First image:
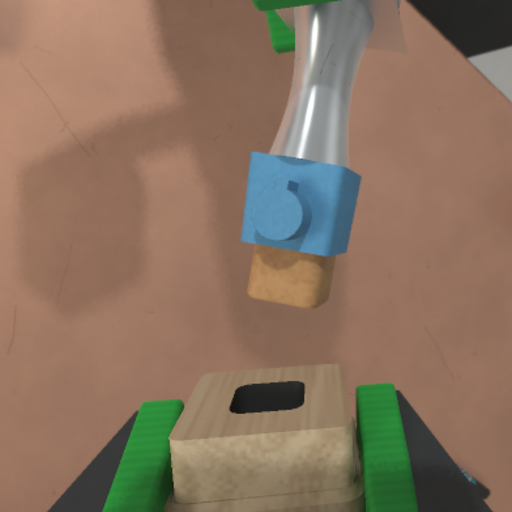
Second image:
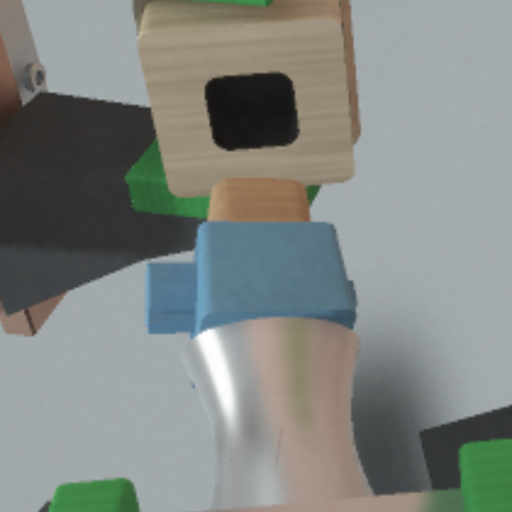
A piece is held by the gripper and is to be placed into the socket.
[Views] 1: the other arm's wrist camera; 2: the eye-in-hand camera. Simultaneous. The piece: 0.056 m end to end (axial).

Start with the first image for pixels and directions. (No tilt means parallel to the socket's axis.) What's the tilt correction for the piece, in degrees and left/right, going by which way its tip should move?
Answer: 12° right

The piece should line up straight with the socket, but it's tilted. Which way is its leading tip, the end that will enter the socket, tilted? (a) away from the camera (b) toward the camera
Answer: b

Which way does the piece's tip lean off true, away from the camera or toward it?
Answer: Toward

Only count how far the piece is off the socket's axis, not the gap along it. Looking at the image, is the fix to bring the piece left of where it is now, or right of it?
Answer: The fix is to bring it left.

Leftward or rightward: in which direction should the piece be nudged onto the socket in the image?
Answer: Leftward

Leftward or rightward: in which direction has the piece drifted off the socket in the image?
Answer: Rightward
